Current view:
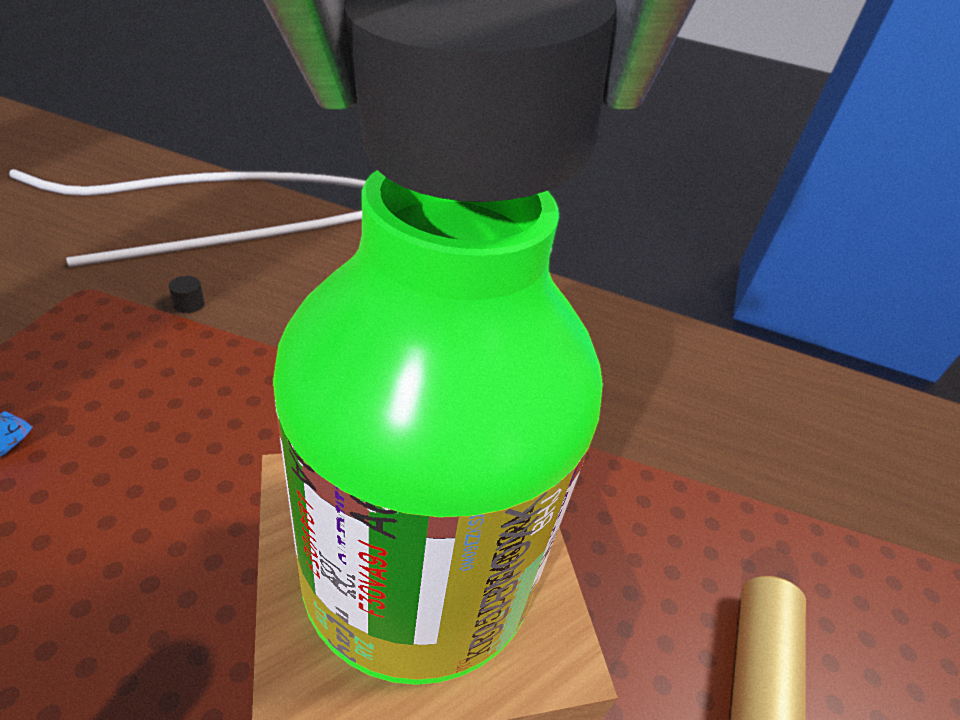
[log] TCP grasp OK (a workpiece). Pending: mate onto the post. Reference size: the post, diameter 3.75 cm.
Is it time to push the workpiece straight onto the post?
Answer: Not yet. Swing the workpiece's top 7° right and 5° away from the camera, pivoting on its leading end. Move the workpiece 2 mm left and 3 mm towards the camera. Then push it straight on.
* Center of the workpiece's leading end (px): x=479, y=138
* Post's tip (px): x=462, y=196
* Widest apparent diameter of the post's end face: 191 px
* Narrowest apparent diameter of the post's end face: 93 px
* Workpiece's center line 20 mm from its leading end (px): x=479, y=20
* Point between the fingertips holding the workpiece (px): x=480, y=80
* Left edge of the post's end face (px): x=367, y=183
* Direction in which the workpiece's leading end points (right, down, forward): [0.00, 0.68, 0.73]
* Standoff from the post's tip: 10 mm
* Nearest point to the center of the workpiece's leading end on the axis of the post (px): x=467, y=144
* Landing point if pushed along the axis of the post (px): x=473, y=188
